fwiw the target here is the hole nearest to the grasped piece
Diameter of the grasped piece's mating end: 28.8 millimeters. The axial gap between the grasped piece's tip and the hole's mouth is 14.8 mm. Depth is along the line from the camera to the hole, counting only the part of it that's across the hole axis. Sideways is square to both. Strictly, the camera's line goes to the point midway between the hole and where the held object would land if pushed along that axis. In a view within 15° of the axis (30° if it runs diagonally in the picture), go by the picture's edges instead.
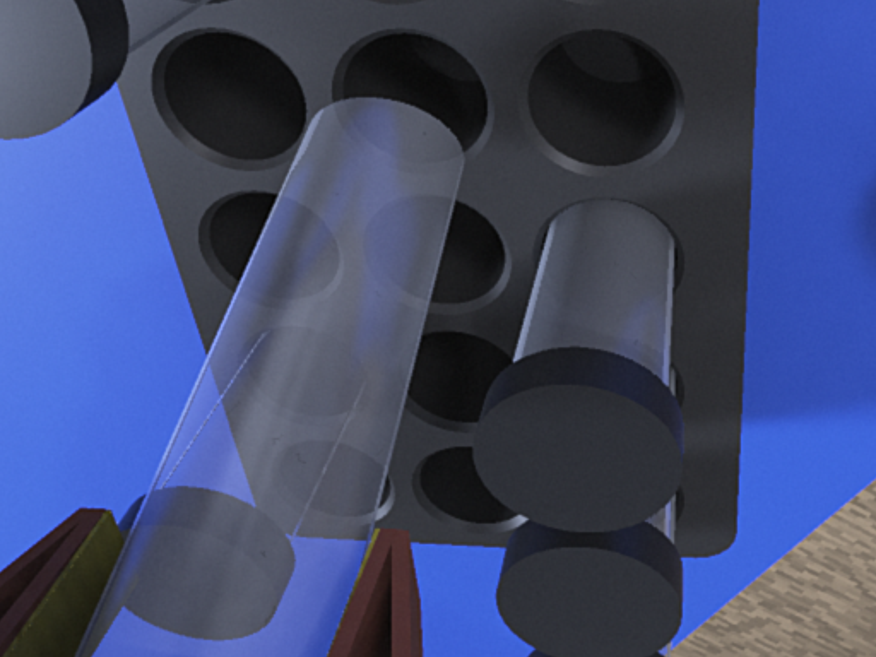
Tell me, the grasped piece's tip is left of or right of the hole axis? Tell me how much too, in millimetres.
0.6 mm right
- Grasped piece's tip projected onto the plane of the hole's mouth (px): (413, 108)
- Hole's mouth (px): (412, 104)
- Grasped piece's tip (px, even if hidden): (388, 146)
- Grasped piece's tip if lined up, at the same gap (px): (387, 141)
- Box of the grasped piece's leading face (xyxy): [318, 99, 457, 188]
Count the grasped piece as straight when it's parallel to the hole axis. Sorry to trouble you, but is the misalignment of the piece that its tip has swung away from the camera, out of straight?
No
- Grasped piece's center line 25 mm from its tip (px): (348, 262)
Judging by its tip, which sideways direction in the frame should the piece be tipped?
Right
